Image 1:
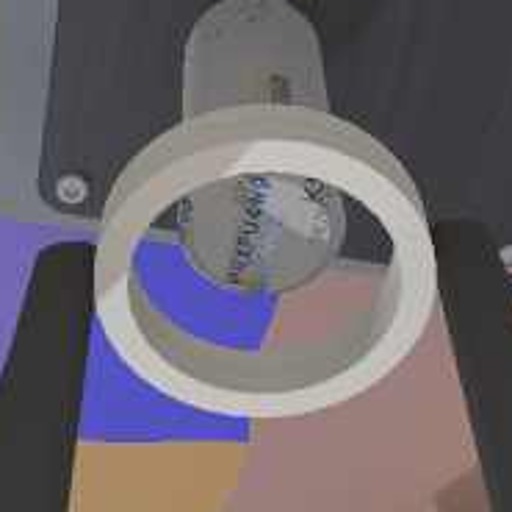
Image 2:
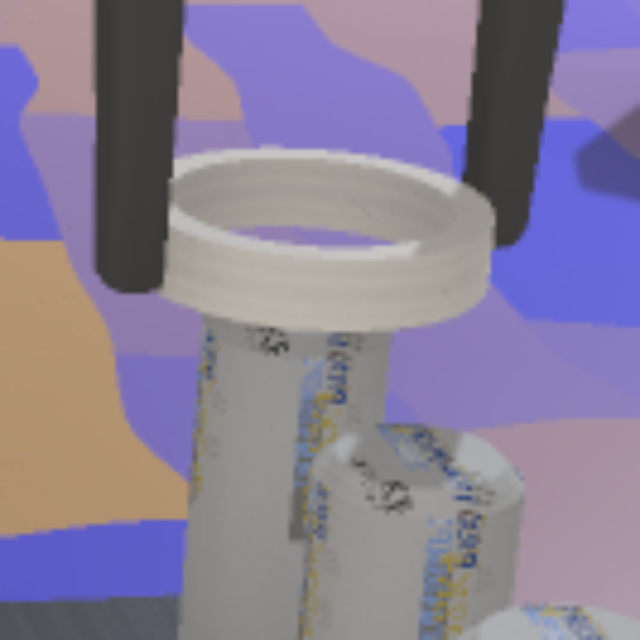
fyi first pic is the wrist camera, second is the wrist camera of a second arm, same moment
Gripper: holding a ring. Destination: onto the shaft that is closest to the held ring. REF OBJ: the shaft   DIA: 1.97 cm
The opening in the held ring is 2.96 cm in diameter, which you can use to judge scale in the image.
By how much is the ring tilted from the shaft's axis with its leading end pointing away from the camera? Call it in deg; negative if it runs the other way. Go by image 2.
0

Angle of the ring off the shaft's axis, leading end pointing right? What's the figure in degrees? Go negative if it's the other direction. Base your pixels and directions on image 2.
0

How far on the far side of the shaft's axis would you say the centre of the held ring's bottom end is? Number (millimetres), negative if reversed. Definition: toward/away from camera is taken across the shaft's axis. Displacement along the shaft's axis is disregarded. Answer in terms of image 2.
-1.1

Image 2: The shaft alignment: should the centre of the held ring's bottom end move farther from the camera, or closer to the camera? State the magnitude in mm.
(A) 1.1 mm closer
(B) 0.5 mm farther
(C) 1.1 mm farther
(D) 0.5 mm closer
C

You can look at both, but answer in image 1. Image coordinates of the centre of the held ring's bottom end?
(262, 249)

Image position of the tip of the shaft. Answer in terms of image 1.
(262, 237)

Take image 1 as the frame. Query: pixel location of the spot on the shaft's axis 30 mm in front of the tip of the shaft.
(271, 412)

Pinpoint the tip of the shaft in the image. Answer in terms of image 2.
(298, 306)

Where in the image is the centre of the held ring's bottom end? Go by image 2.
(307, 272)

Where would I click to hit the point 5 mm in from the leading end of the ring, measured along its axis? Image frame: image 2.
(311, 226)

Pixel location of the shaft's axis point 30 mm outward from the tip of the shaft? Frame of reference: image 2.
(321, 26)

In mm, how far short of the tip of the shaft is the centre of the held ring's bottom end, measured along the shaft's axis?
4.3 mm

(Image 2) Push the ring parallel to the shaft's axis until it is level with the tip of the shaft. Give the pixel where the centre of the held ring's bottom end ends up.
(304, 310)

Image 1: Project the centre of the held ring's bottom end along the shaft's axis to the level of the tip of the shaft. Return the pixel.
(261, 228)

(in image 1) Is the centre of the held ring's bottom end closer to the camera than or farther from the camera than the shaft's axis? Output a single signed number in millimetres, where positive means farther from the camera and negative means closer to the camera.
-1.2

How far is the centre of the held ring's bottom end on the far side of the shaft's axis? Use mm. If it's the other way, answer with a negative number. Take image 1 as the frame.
-1.2
